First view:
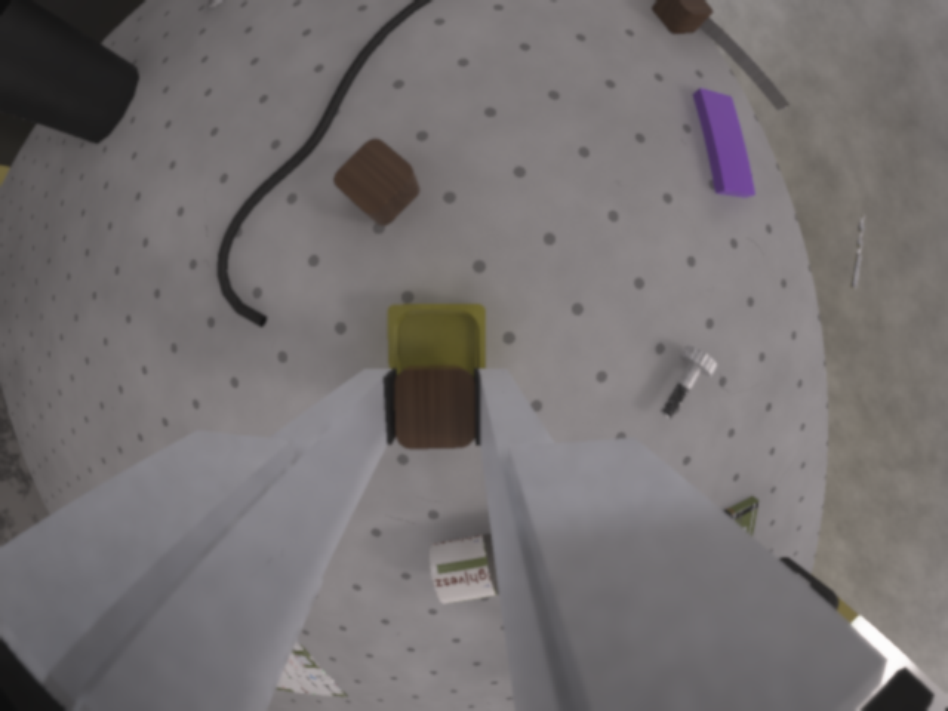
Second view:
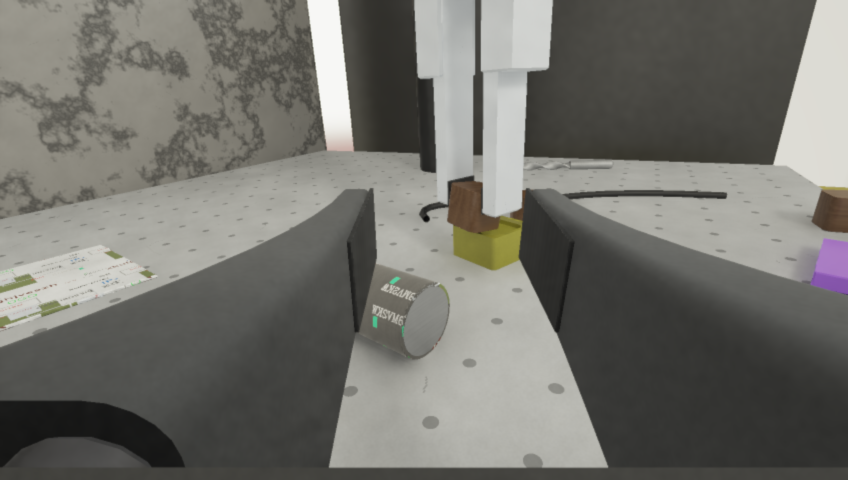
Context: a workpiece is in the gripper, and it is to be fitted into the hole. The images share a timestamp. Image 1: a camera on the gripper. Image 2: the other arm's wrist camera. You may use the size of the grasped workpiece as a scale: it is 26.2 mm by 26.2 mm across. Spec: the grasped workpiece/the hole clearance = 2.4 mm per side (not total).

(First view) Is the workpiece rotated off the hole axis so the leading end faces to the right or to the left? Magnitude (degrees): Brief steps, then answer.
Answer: Leading end at (434, 399)
20 mm back along its center line: (434, 407)
If it were straight, that would be at (429, 414)
The difference has a component of 5.6 px to the right
At about 2.98 px/mm, that's 5.6 / 2.98 = 1.9 mm
Its tail end leans asin(1.9 / 20) = 5° that way, so its leading end points to the left
Answer: 5° left
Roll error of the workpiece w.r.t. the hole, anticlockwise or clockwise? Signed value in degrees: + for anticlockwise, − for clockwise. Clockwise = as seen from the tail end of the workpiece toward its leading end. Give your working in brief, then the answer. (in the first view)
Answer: Across its leading end, its midline runs from (400, 399) to (467, 398)
Matched to the hole, that would run from (400, 399) to (467, 398)
So it's rolled about 0°
Answer: 0
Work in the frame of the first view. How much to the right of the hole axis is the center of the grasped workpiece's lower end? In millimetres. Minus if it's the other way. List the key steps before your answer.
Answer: Leading end at (434, 399), hole at (436, 353)
Gap along the axis ≈ 4.0 mm
Pushed straight in, it lands at (434, 396)
Its miss has a component of 2.5 px to the left
Scale that way ≈ 2.53 px/mm
Offset = 2.5 / 2.53 = 1.0 mm
Answer: -1.0
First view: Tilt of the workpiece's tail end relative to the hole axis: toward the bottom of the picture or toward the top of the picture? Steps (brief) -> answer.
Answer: Leading end at (434, 399)
20 mm back along its center line: (434, 407)
If it were straight, that would be at (429, 414)
The difference has a component of 6.8 px toward the top of the picture
At about 2.85 px/mm, that's 6.8 / 2.85 = 2.4 mm
Its tail end leans asin(2.4 / 20) = 7° that way, so its leading end points toward the bottom of the picture
Answer: up
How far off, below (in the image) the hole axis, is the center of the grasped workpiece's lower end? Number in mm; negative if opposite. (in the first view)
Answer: 17.3
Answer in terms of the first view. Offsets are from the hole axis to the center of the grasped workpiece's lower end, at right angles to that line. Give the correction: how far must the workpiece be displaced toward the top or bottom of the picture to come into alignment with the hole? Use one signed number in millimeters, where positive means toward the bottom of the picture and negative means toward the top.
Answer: -17.3 mm
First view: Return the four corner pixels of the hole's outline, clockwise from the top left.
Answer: (396, 313), (476, 313), (476, 391), (398, 391)
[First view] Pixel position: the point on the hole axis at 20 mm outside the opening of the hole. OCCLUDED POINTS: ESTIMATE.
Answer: (432, 361)
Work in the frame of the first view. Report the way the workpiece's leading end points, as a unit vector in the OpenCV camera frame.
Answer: [-0.14, -0.02, 0.99]
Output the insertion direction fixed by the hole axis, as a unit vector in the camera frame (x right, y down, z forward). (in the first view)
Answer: [-0.05, -0.14, 0.99]
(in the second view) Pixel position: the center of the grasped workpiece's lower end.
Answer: (472, 224)
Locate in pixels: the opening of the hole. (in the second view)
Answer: (492, 224)
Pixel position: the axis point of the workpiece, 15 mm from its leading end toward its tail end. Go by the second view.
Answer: (476, 201)
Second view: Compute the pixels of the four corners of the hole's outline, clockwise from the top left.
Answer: (458, 224), (490, 214), (526, 224), (493, 235)
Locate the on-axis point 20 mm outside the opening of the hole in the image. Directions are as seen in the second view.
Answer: (492, 194)
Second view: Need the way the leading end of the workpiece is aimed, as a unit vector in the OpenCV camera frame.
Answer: [-0.11, 0.93, 0.35]
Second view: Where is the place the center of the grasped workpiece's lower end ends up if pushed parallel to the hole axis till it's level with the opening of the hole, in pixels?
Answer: (472, 230)
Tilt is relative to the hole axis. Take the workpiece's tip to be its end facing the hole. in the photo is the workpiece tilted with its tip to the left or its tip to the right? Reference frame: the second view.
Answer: left
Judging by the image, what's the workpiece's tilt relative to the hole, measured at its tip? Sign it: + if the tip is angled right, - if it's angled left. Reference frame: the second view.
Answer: -9°
